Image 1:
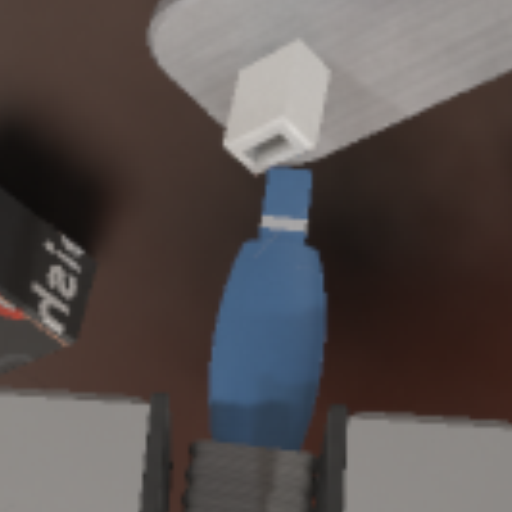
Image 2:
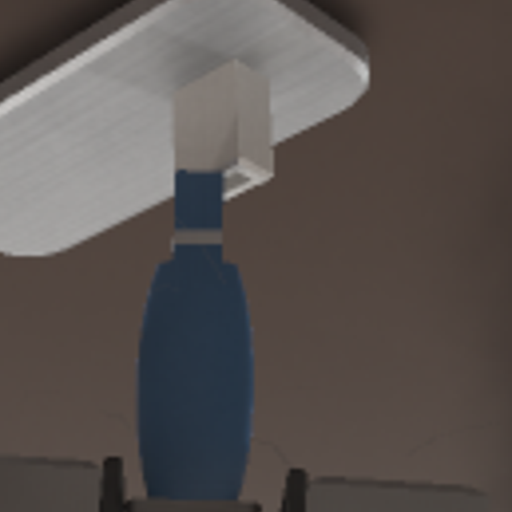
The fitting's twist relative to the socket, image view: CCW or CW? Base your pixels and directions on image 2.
CW

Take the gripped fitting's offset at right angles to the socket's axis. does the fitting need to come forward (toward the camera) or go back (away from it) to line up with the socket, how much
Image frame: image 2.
back, 2.4 mm

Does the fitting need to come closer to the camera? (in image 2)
No.

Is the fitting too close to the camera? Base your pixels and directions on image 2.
Yes.

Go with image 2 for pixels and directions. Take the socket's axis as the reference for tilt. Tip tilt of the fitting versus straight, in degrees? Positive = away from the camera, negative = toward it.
+2°

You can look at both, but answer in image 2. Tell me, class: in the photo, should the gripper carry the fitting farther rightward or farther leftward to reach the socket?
It should carry it farther rightward.

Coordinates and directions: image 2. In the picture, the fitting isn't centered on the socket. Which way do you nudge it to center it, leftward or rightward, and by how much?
Rightward, 2.0 mm

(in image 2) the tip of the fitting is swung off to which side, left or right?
right

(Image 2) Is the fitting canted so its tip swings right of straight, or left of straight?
Right
